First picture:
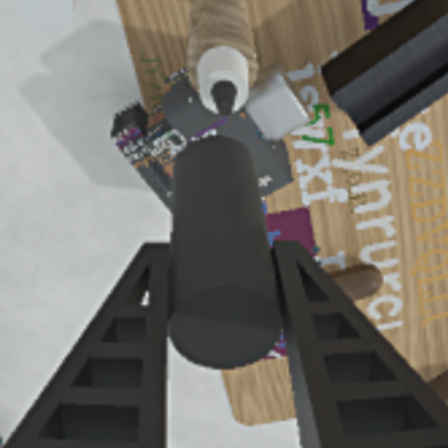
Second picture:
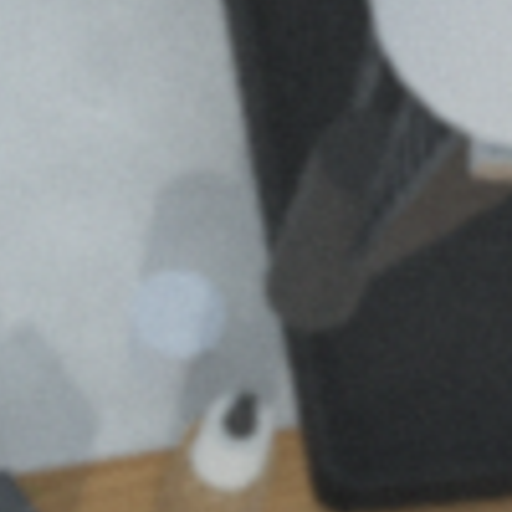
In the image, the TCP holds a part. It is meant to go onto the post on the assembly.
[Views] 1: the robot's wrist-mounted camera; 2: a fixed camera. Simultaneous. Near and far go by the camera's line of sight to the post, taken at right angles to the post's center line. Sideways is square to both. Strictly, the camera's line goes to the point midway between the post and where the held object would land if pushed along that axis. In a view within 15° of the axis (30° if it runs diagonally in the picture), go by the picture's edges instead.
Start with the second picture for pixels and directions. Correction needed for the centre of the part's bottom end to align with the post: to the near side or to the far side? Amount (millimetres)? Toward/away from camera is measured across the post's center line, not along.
near side, 5.2 mm
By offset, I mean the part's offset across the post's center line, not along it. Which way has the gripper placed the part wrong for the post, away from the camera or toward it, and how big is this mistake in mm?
Away from the camera, 5.2 mm.
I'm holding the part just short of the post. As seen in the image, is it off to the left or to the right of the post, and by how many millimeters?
To the right, 3.8 mm
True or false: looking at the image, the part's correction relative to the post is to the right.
False
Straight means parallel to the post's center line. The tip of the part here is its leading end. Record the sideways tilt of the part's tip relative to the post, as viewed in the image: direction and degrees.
Left, 2°
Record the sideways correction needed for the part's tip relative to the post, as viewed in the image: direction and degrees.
Right, 2°
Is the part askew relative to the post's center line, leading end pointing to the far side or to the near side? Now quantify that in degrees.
far side, 1°
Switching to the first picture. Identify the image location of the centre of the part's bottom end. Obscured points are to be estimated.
[214, 171]
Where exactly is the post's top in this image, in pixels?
[225, 108]
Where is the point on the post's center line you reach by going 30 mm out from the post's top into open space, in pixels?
[229, 164]
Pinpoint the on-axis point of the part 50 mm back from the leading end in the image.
[225, 322]
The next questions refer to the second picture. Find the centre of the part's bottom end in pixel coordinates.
[310, 288]
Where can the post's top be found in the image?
[247, 401]
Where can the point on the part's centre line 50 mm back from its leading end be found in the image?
[367, 158]
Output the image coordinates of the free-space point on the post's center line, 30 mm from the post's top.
[272, 333]
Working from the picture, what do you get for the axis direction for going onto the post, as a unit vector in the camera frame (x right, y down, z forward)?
[-0.03, 0.30, 0.95]
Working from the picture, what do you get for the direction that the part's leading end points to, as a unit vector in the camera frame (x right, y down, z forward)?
[-0.05, 0.28, 0.96]
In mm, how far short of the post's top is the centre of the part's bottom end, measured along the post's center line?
42.0 mm
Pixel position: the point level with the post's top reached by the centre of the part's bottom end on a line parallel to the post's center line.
[273, 386]
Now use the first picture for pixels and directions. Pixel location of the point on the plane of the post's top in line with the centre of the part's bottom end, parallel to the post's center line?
[211, 90]
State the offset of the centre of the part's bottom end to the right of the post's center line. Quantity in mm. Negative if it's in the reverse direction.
-3.4
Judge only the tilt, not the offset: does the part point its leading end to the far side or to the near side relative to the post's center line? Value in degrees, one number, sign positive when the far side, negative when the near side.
1
